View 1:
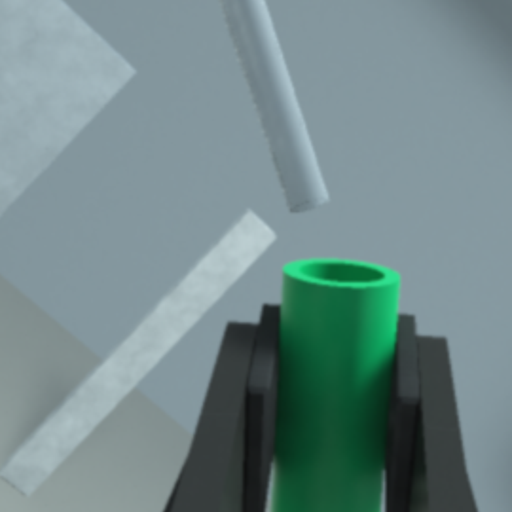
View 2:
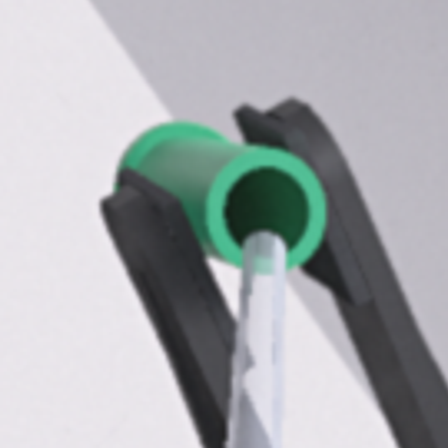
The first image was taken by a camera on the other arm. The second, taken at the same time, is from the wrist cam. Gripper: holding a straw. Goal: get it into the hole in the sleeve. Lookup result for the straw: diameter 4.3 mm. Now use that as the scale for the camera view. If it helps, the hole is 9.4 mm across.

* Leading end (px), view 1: (309, 205)
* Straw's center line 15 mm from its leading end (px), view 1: (262, 63)
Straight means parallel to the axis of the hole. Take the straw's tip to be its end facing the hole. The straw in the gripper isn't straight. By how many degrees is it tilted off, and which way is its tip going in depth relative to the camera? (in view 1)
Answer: 2°, tip away from the camera
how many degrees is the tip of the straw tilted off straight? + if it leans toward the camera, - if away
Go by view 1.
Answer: -2°
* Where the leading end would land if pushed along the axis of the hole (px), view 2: (242, 246)
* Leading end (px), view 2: (264, 253)
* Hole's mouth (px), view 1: (342, 272)
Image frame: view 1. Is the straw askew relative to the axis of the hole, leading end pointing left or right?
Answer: Right
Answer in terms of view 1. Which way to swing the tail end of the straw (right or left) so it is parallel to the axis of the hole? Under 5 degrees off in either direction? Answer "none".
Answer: Right
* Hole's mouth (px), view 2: (266, 212)
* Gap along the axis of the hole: 7.3 mm
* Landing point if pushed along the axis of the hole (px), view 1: (305, 273)
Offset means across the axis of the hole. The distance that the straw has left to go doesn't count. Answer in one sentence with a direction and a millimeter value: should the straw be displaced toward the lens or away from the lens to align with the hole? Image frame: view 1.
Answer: It should be displaced 1.8 mm away from the lens.
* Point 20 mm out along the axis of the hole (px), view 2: (330, 228)
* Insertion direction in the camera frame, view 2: [-0.40, -0.27, 0.87]
